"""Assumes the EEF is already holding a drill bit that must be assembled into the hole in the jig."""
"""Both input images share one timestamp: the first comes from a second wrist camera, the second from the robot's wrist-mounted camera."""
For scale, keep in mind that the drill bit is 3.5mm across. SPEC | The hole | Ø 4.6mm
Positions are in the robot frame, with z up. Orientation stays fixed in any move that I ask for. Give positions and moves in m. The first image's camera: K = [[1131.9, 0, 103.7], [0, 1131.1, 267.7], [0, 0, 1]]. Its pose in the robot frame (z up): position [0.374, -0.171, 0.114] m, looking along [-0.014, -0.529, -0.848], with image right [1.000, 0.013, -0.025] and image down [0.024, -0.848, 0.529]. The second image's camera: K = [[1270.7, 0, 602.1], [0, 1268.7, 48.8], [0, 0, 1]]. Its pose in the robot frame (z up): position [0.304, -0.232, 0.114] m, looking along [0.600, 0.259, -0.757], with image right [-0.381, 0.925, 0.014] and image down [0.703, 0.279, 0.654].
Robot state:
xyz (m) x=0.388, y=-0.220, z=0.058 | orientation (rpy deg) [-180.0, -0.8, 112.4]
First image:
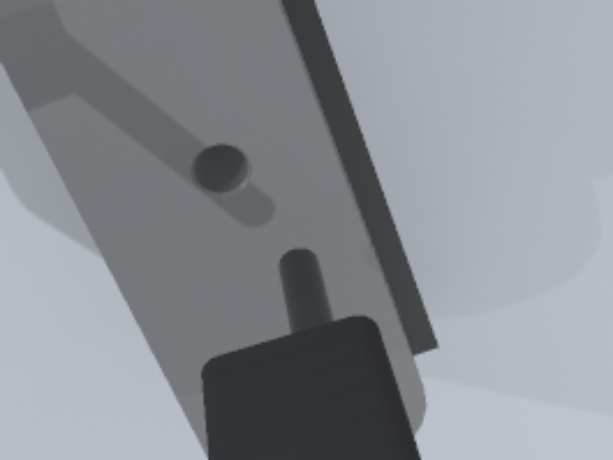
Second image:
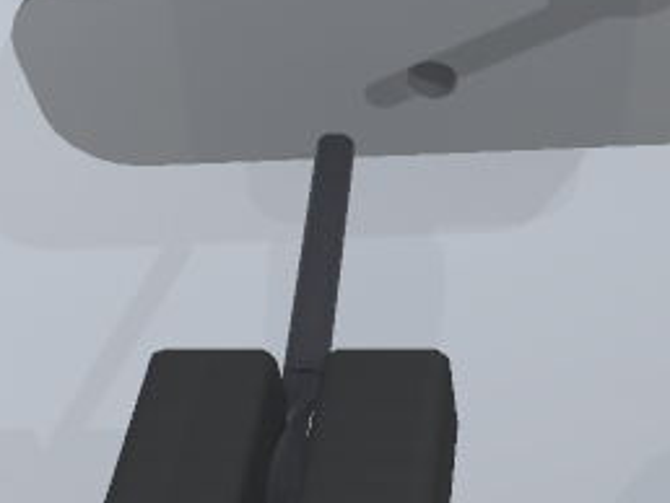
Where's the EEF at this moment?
x=0.388, y=-0.220, z=0.058
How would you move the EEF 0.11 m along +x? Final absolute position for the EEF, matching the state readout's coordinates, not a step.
x=0.498, y=-0.220, z=0.058
